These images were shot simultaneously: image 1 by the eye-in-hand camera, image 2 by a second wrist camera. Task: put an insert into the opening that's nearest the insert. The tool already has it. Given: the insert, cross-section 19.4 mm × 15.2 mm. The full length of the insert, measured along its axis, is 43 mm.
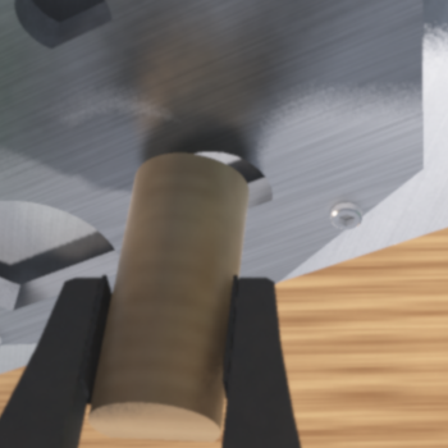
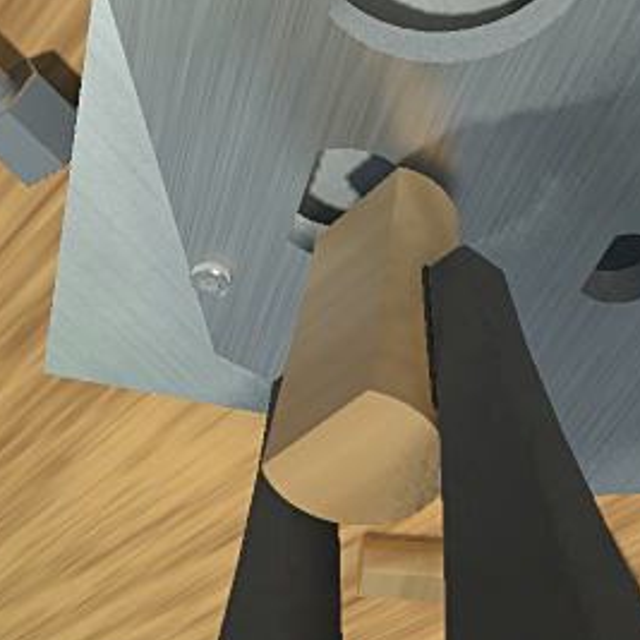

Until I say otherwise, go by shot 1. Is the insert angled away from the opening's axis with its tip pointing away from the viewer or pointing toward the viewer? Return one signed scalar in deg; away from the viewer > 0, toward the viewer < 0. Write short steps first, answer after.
Tip at (192, 187)
30 mm back along its center line: (167, 347)
If it were straight, that would be at (171, 328)
The difference has a component of 22.0 px away from the viewer
At about 3.85 px/mm, that's 22.0 / 3.85 = 5.7 mm
Its back end leans asin(5.7 / 30) = 11° that way, so its tip points toward the viewer
Answer: -11

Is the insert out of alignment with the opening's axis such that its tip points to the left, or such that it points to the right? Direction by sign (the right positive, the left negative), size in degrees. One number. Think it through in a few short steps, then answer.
Tip at (192, 187)
30 mm back along its center line: (167, 347)
If it were straight, that would be at (171, 328)
The difference has a component of 2.3 px to the left
At about 6.69 px/mm, that's 2.3 / 6.69 = 0.3 mm
Its back end leans asin(0.3 / 30) = 1° that way, so its tip points to the right
Answer: 1

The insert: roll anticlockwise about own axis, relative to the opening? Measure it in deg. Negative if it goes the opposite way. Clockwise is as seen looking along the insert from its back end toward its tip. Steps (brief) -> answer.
Across its tip, its midline runs from (136, 185) to (248, 189)
Matched to the opening, that would run from (147, 199) to (240, 174)
So it's rolled about 26° clockwise
Answer: -26

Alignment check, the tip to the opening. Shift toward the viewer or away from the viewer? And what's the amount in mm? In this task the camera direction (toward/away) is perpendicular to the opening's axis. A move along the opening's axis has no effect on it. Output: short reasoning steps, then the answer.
Shot 1: tip at (192, 187), opening at (216, 194)
Shot 2: tip at (386, 228), opening at (343, 206)
Let g be the gap along the axis, d the offset away from shot 1's camera, and s the offset to the right in shot 1
s ≈ -4.2 mm
In shot 1 it looks -0.6 mm out along the axis: 0.71 g + 0.7 d + 0.01 s = -0.6
In shot 2 it looks 2.8 mm out along the axis: 0.66 g - 0.61 d + 0.45 s = 2.8
Solving: g = 3.3 mm, d = -4.1 mm
Answer: Away, 4.1 mm

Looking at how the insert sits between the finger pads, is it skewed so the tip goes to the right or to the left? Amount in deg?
Right, 3 degrees

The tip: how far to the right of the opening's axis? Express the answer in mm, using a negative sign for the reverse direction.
-4.2

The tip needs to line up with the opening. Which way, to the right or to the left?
Right
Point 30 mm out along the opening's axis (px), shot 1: (199, 330)
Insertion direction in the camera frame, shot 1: [0.00, -0.76, 0.65]
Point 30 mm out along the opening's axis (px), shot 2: (340, 379)
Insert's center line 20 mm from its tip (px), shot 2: (373, 320)
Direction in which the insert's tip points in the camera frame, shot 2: [0.12, -0.58, 0.80]
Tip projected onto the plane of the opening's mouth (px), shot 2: (386, 212)
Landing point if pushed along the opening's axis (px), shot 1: (194, 173)

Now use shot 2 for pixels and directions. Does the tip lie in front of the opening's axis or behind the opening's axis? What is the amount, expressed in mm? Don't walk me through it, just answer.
Behind, 1.0 mm

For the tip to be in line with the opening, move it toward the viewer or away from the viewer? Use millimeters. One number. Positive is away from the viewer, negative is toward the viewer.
-1.0
